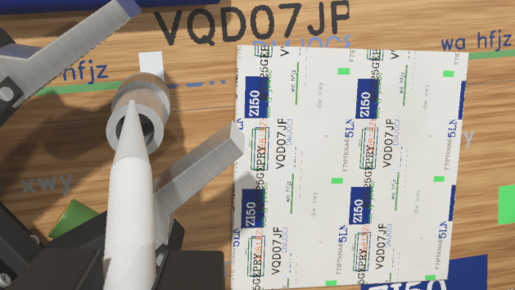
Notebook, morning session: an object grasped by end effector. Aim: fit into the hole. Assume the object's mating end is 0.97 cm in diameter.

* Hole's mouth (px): (135, 131)
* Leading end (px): (132, 102)
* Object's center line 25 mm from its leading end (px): (131, 142)
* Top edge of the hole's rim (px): (134, 112)
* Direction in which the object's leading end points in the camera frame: [-0.24, -0.44, 0.86]
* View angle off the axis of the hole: 13 degrees
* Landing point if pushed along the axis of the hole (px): (134, 97)
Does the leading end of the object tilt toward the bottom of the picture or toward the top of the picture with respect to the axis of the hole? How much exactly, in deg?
16 degrees up
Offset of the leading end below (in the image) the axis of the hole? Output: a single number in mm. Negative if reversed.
-11
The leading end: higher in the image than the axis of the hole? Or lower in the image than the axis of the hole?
Higher
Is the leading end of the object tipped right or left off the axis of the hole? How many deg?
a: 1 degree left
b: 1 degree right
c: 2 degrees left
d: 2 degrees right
c
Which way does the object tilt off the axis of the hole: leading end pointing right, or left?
Left
